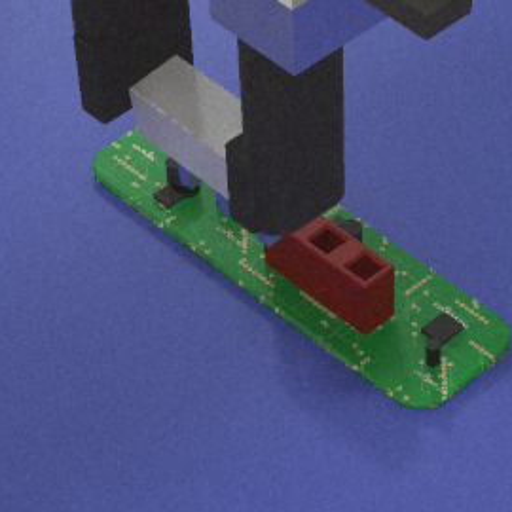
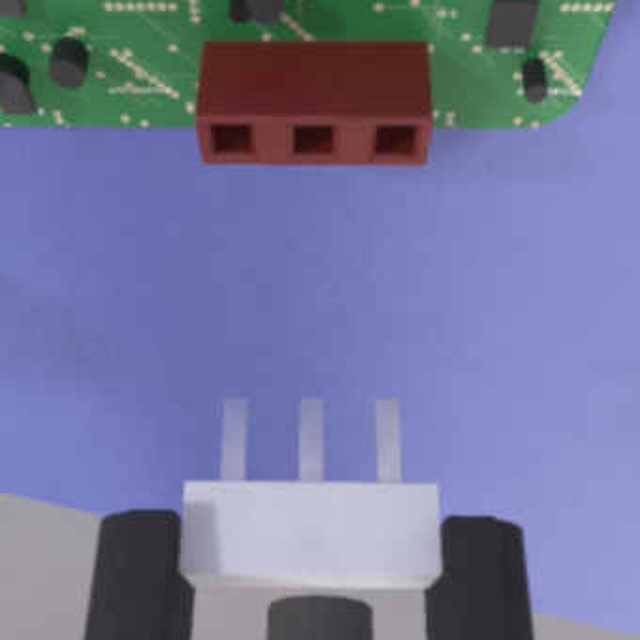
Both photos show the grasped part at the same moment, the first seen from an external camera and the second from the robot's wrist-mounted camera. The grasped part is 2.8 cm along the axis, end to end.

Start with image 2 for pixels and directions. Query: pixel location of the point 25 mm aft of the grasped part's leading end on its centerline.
(310, 558)
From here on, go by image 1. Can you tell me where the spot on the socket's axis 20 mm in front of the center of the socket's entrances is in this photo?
(325, 173)
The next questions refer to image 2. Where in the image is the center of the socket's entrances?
(313, 143)
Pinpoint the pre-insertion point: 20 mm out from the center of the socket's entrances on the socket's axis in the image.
(311, 255)
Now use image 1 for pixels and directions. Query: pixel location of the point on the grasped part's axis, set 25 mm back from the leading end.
(215, 126)
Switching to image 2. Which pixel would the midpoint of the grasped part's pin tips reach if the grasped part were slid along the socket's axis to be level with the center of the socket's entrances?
(314, 258)
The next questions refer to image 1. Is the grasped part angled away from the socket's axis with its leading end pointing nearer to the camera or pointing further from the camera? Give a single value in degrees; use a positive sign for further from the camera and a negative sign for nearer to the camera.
4
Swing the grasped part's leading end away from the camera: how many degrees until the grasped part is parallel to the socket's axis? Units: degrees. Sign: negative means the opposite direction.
-4
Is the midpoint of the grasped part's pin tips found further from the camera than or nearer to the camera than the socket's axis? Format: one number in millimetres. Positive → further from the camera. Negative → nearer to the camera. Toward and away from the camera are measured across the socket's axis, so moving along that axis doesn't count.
-18.6
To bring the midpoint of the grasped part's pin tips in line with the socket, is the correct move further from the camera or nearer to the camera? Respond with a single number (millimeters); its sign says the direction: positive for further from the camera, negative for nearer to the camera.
18.6
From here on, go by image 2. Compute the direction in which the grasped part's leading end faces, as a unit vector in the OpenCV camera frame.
[0.01, -0.93, 0.36]
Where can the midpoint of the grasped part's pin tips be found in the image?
(311, 402)
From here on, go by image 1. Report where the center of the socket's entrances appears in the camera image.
(327, 238)
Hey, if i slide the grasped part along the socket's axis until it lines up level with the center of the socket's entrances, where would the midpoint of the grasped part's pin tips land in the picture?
(237, 302)
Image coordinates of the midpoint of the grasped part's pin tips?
(230, 209)
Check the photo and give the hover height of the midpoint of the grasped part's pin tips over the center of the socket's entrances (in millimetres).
28.3 mm
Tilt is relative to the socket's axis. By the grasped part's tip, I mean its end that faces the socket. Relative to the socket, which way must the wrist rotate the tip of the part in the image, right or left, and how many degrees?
Left, 4 degrees
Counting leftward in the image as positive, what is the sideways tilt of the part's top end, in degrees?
4°
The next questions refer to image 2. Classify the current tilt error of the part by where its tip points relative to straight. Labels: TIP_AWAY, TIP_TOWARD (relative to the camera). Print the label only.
TIP_TOWARD
